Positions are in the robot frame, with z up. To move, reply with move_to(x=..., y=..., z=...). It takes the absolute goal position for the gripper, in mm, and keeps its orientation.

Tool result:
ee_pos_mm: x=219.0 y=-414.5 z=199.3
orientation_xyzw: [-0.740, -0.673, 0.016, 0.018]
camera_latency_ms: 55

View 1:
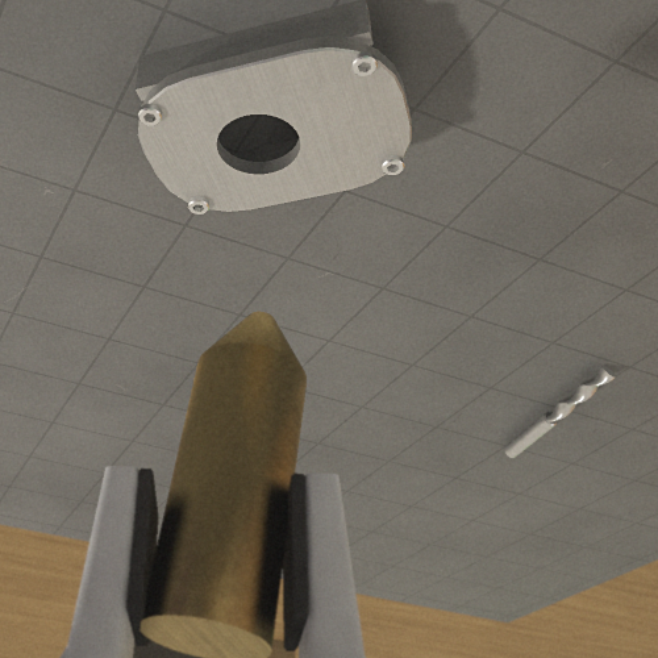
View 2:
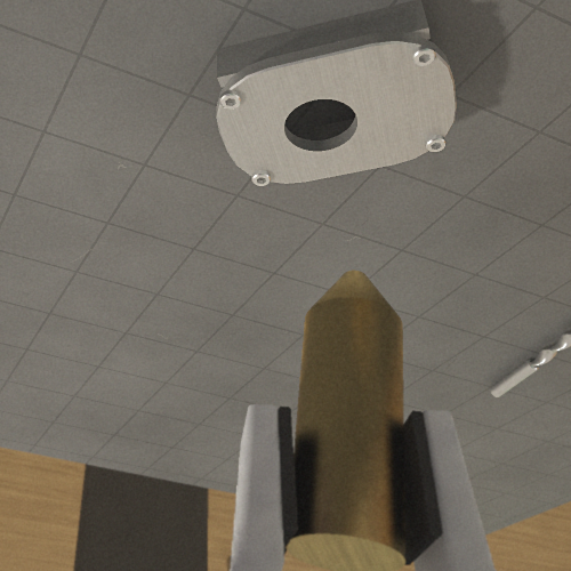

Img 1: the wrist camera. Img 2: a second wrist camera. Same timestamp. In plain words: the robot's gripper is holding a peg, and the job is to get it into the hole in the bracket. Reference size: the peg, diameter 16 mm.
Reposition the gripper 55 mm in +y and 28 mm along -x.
move_to(x=191.0, y=-359.5, z=199.3)
